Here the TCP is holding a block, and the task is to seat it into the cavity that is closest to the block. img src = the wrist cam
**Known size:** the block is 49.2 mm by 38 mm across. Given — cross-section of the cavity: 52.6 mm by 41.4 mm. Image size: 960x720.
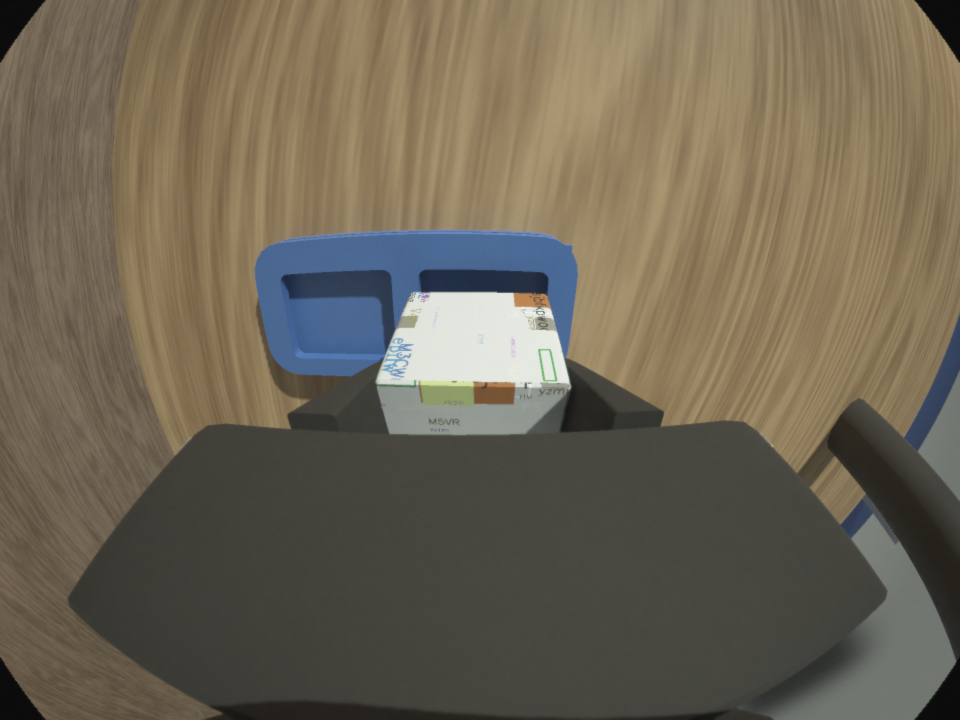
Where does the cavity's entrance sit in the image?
(482, 318)

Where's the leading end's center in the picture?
(478, 336)

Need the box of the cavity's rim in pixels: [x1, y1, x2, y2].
[418, 269, 549, 363]

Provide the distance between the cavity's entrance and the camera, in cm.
14.7 cm

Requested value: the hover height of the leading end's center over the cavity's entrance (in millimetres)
15.0

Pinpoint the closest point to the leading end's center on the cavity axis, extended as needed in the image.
(482, 332)

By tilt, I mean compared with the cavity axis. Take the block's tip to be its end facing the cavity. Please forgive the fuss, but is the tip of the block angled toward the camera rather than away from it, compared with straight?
Yes

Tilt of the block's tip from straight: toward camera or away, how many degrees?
Toward, 10.1°

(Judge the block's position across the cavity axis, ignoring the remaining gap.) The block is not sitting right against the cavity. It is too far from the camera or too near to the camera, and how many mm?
Too far from the camera, by 1.4 mm.

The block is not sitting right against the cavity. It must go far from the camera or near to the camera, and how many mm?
Near to the camera, by 1.4 mm.

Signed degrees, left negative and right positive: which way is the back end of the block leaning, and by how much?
-2.1°

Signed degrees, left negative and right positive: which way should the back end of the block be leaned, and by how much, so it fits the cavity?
+2.1°

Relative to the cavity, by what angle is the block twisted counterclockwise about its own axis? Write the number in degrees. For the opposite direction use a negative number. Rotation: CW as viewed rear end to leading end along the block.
1.4

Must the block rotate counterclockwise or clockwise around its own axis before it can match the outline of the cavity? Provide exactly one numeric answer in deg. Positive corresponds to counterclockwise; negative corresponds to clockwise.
-1.4

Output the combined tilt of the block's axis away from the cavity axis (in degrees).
10.3
